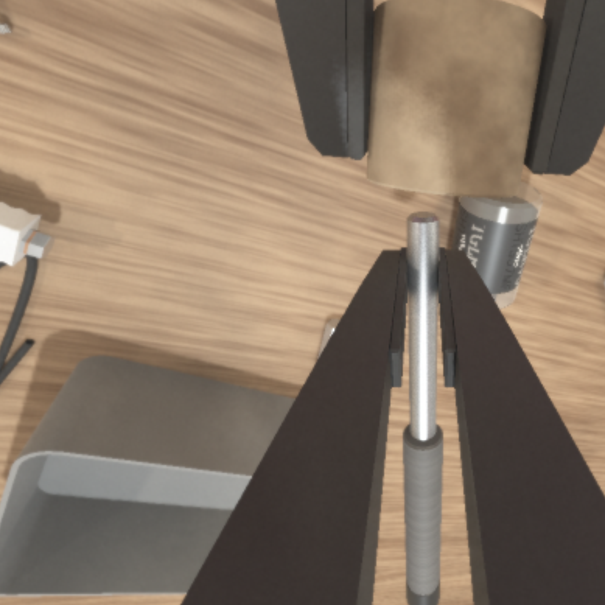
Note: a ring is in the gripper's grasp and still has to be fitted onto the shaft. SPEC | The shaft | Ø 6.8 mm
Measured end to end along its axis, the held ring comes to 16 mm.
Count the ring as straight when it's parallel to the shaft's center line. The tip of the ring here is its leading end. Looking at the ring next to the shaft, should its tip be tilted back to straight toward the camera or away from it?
Its tip should be tilted back away from the camera.
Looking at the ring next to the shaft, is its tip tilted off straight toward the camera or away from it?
Its tip is tilted off toward the camera.
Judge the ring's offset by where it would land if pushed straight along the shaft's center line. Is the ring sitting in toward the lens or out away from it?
in
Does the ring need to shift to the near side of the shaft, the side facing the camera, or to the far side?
far
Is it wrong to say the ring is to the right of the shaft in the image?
No
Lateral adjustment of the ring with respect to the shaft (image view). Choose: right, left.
Left
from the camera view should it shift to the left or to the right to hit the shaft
to the left
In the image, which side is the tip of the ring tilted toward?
Left
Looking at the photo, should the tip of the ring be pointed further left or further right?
It should be pointed further right.
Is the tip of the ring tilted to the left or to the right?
The tip is tilted to the left.
